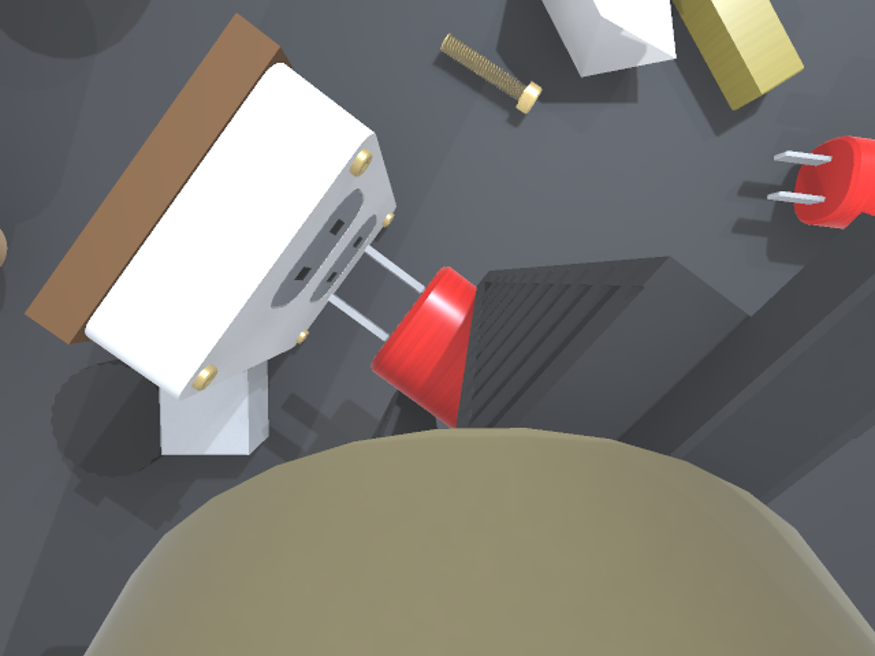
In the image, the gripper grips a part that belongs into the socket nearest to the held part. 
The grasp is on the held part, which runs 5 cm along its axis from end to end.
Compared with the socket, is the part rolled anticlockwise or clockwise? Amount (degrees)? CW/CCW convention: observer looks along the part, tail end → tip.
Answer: Clockwise, 3 deg
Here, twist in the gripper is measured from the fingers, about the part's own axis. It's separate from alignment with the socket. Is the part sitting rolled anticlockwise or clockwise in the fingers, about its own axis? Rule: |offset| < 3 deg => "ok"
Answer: Clockwise
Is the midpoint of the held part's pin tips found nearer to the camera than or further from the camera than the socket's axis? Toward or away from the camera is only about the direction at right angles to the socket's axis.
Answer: Nearer
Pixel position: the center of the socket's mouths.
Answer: (320, 250)
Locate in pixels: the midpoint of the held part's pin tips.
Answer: (348, 272)
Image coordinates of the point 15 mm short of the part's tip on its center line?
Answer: (404, 314)
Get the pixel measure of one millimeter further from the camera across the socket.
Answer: 0.9
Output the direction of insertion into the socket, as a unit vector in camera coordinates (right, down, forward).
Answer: [-0.80, -0.59, -0.07]
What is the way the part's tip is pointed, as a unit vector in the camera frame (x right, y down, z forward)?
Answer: [-0.80, -0.59, -0.07]
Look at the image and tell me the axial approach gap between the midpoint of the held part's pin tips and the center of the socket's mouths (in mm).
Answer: 8 mm
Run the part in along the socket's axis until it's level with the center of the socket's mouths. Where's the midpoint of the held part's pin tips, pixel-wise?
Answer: (316, 248)
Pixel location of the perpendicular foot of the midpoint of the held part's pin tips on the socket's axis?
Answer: (350, 273)
